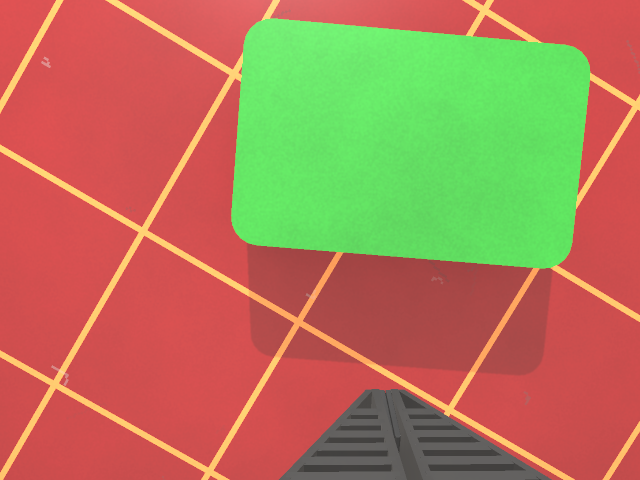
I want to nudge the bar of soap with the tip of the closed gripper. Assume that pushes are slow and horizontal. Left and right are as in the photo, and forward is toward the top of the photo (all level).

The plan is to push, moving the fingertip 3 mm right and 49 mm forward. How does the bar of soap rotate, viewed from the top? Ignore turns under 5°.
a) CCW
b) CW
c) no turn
c

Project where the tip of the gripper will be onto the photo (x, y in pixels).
(398, 212)

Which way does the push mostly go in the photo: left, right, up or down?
up

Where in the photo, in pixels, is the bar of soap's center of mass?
(400, 152)

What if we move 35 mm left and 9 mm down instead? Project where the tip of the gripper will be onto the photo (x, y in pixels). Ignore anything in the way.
(250, 393)
